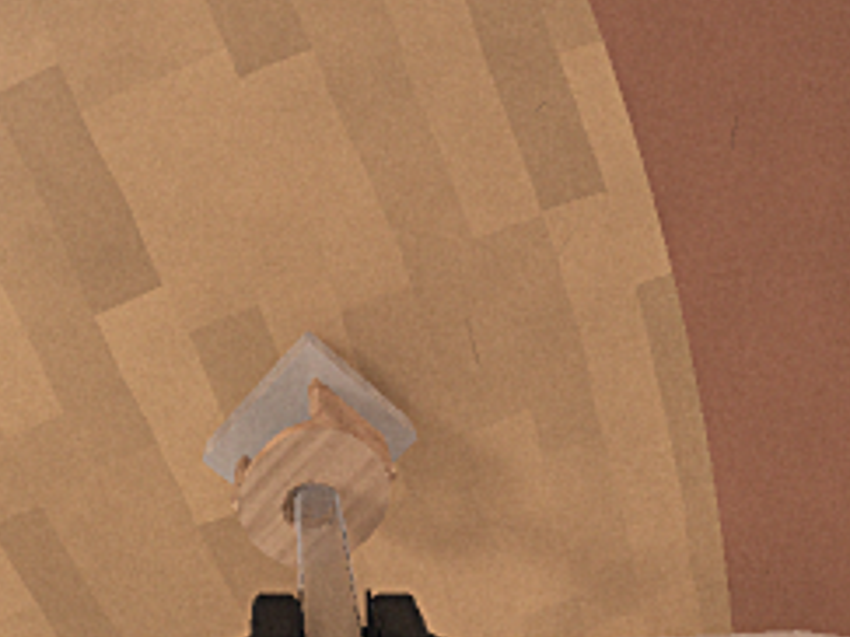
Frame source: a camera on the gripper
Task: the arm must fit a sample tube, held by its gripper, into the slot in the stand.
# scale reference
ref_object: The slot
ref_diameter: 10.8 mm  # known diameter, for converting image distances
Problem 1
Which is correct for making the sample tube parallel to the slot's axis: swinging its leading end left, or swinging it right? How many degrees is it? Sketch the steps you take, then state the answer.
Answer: Leading end at (317, 503)
30 mm back along its center line: (325, 572)
If it were straight, that would be at (323, 573)
The difference has a component of 2.1 px right
At about 5.56 px/mm, that's 2.1 / 5.56 = 0.4 mm
Its back end leans asin(0.4 / 30) = 1° that way, so its leading end points left
Answer: Right, 1°
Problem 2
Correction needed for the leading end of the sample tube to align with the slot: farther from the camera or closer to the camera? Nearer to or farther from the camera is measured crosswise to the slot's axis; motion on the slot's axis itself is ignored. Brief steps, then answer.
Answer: Leading end at (317, 503), slot at (310, 508)
Gap along the axis ≈ 3.2 mm
Pushed straight in, it lands at (317, 497)
Its miss has a component of 10.6 px closer to the camera
Scale that way ≈ 4.2 px/mm
Offset = 10.6 / 4.2 = 2.5 mm
Answer: Farther
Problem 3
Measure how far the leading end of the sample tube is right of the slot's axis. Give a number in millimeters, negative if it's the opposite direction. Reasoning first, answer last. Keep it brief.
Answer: Leading end at (317, 503), slot at (310, 508)
Gap along the axis ≈ 3.2 mm
Pushed straight in, it lands at (317, 497)
Its miss has a component of 7.5 px right
Scale that way ≈ 4.62 px/mm
Offset = 7.5 / 4.62 = 1.6 mm
Answer: 1.6
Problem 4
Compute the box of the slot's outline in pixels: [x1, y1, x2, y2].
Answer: [285, 485, 335, 530]
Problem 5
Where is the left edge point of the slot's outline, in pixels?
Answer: (285, 510)
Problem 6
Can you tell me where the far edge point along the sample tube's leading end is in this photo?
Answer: (319, 521)
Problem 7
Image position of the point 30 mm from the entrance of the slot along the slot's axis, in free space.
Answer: (315, 577)
